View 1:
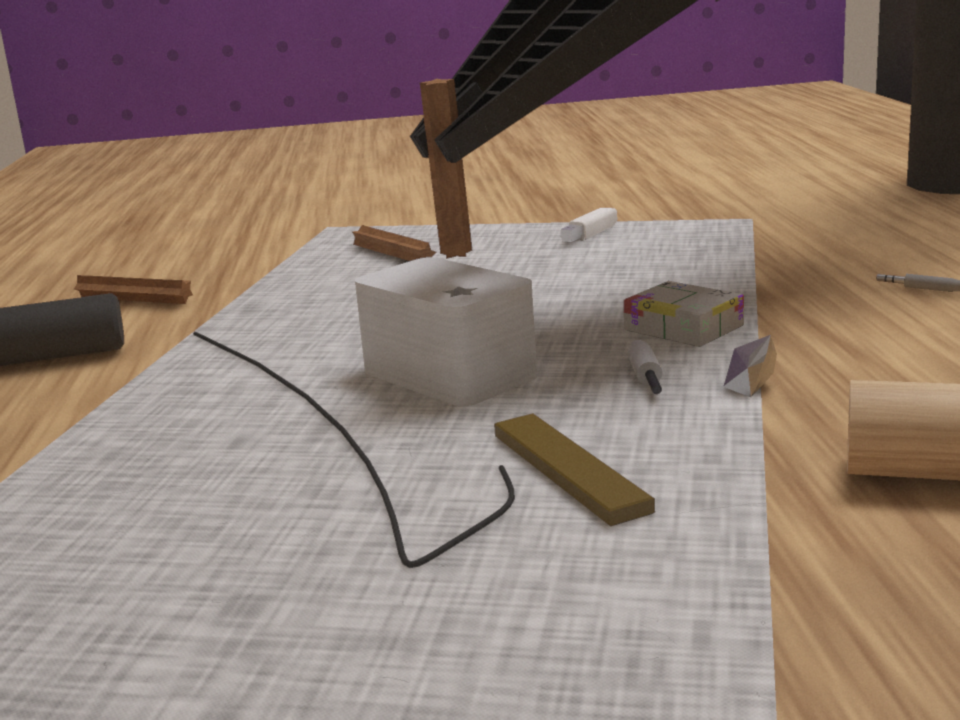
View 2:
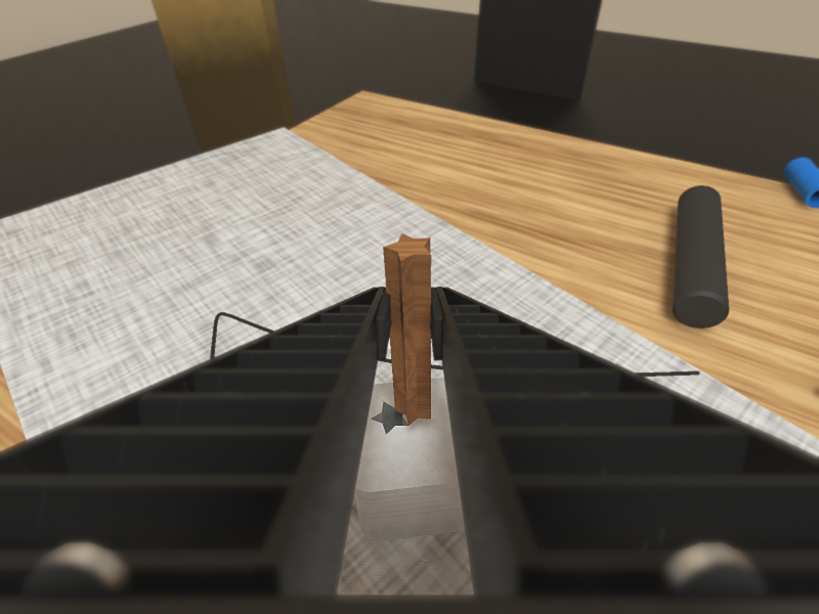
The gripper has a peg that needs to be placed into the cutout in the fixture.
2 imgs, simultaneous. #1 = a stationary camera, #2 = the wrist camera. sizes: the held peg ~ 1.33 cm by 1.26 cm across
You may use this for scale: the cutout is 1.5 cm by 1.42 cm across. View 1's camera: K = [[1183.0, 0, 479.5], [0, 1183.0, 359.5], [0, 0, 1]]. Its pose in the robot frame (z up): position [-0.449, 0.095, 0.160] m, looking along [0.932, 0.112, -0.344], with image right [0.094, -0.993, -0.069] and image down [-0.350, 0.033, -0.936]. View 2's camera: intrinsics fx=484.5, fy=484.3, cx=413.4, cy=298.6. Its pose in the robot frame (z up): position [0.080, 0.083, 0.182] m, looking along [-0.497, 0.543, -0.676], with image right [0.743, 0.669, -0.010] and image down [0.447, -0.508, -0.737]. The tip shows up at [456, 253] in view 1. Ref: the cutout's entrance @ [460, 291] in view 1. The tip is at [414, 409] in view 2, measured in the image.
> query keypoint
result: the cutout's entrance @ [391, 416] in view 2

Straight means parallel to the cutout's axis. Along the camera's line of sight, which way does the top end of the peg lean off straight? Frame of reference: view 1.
Toward the camera
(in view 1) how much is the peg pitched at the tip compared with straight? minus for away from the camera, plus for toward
-2°
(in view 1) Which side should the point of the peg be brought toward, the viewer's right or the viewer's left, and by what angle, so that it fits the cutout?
The viewer's left, 2°
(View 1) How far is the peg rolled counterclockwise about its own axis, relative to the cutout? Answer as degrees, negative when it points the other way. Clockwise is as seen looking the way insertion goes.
-6
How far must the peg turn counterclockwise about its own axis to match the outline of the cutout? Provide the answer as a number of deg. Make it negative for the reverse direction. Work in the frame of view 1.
6
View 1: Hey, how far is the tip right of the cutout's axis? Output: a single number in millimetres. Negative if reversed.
-0.4
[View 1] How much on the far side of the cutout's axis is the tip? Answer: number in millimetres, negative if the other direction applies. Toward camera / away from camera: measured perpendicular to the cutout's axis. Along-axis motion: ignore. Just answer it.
10.7
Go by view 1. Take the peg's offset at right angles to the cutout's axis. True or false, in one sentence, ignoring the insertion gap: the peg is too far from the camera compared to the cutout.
True, it is too far from the camera.
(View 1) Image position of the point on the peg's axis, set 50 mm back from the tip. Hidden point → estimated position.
[442, 131]
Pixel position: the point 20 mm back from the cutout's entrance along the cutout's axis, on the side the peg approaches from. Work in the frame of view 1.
[456, 243]
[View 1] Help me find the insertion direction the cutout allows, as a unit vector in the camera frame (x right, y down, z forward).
[0.07, 0.94, 0.34]
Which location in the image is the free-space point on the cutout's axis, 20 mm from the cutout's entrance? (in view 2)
[388, 384]
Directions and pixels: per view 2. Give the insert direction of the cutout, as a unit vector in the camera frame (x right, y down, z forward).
[0.01, 0.74, 0.68]
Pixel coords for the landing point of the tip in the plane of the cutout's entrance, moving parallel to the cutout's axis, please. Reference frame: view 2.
[414, 429]
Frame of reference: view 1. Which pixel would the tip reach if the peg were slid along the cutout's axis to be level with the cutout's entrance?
[458, 284]
